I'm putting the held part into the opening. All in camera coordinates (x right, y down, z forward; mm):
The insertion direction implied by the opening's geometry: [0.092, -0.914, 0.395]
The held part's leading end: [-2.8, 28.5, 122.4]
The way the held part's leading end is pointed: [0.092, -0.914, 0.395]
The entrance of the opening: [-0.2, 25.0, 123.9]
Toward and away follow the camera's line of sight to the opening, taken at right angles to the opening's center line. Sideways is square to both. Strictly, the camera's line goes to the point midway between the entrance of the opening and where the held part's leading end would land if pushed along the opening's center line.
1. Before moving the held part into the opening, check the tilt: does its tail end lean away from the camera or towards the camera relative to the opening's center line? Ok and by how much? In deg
0°
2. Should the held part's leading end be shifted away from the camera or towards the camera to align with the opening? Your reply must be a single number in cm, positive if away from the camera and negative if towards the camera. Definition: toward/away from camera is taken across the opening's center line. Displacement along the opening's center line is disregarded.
0.0
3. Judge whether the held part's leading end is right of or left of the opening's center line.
left
